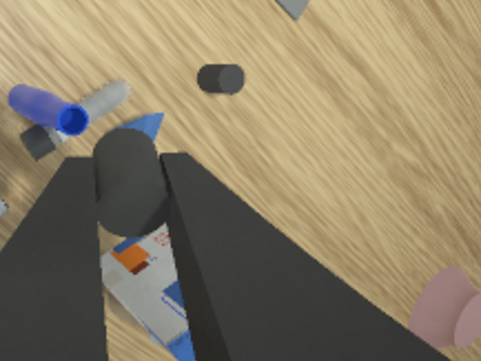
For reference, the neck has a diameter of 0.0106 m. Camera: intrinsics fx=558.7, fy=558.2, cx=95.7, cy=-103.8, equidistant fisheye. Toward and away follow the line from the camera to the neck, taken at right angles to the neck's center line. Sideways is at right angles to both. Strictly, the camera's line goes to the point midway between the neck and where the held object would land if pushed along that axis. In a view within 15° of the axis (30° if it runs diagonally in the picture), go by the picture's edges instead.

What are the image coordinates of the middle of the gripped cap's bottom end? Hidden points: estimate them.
[124, 154]
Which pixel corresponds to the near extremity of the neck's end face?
[58, 113]
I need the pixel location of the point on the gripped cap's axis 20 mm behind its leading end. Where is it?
[132, 202]
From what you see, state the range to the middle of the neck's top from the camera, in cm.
18.3 cm
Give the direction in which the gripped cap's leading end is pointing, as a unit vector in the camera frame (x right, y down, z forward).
[-0.04, -0.08, 1.00]
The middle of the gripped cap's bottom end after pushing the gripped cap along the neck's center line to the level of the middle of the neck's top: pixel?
[70, 129]
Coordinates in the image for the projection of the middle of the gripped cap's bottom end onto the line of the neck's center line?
[127, 142]
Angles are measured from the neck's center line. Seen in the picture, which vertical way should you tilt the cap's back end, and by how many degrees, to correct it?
Up, 26°
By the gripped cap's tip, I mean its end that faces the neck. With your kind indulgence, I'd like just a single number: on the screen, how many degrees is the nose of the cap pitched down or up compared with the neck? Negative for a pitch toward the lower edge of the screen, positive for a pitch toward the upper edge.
+26°
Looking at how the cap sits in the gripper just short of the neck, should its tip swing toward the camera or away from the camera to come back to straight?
Its tip should swing 5° toward the camera.
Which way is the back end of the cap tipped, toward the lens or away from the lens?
Toward the lens
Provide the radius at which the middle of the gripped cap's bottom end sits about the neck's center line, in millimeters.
3.1 mm
